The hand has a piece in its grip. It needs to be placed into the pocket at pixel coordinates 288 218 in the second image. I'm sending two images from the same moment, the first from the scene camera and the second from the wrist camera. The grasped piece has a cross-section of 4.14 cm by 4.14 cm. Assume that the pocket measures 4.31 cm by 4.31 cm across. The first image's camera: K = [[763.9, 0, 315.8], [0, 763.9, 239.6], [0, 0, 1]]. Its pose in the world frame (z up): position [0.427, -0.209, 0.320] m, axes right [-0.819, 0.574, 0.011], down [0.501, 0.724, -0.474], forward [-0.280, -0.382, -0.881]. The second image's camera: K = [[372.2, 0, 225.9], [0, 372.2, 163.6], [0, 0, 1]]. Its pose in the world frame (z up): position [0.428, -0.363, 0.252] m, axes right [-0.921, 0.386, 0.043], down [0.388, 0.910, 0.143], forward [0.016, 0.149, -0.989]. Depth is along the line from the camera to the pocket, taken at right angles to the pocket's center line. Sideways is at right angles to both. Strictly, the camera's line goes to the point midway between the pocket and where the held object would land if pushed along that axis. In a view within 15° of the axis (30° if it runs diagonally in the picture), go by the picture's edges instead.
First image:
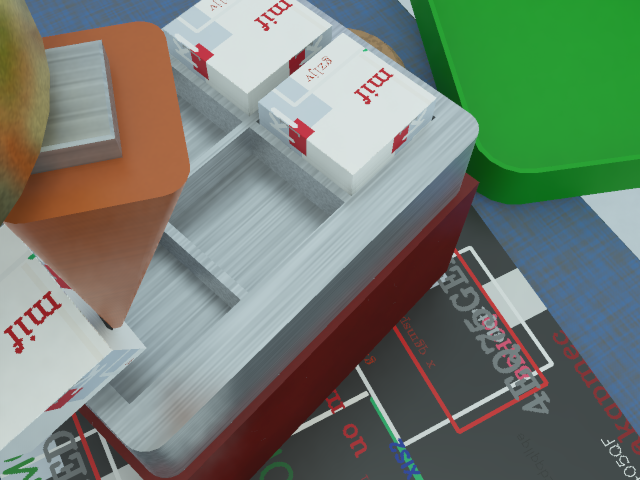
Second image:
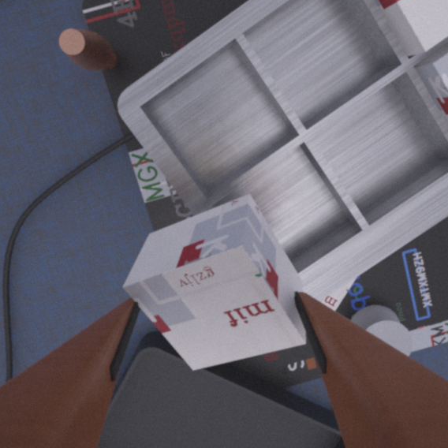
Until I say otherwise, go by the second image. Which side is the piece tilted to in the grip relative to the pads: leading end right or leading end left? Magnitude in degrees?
Right, 10 deg

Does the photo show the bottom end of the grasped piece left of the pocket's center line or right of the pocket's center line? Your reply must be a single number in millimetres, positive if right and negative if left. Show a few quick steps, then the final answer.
Leading end at (226, 257), pocket at (288, 218)
Gap along the axis ≈ 10.8 mm
Pushed straight in, it lands at (224, 246)
Its miss has a component of 69.3 px left
Scale that way ≈ 2.54 px/mm
Offset = 69.3 / 2.54 = 27.3 mm
=> -27.3

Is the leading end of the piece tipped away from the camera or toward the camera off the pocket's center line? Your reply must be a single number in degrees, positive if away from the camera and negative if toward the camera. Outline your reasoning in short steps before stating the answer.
Leading end at (226, 257)
20 mm back along its center line: (217, 299)
If it were straight, that would be at (228, 282)
The difference has a component of 14.8 px away from the camera
At about 2.98 px/mm, that's 14.8 / 2.98 = 5.0 mm
Its back end leans asin(5.0 / 20) = 14° that way, so its leading end points toward the camera
=> -14

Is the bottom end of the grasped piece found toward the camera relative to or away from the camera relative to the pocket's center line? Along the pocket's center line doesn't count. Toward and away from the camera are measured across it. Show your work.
The second image: leading end at (226, 257), pocket at (288, 218)
The first image: leading end at (42, 341), pocket at (137, 303)
Let g be the gap along the axis, d the offset away from the second image's camera, and s the offset to the right in the second image
s ≈ -27.3 mm
In the second image it looks -1.5 mm out along the axis: 0.35 g + 0.91 d + 0.25 s = -1.5
In the first image it looks 1.7 mm out along the axis: 0.45 g - 0.89 d + 0.06 s = 1.7
Solving: g = 10.8 mm, d = 1.7 mm
=> Away

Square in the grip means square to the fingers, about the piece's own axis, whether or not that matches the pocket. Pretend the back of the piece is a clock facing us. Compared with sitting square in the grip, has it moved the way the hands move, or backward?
It has moved backward, 29°.

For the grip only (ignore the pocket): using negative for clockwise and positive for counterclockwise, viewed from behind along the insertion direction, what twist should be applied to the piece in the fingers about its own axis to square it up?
-29°

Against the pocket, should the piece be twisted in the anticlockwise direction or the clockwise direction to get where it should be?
anticlockwise

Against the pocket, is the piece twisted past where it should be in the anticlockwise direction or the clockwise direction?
clockwise

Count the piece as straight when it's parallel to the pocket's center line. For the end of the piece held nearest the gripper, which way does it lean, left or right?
left

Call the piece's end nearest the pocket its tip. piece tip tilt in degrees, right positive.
16
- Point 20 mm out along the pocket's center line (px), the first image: (123, 273)
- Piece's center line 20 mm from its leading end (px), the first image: (6, 342)
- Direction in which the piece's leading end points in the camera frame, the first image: [0.09, 0.12, 0.99]
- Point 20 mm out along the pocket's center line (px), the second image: (300, 235)
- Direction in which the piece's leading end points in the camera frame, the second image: [0.13, -0.46, 0.88]
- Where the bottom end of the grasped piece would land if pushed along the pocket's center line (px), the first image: (54, 355)
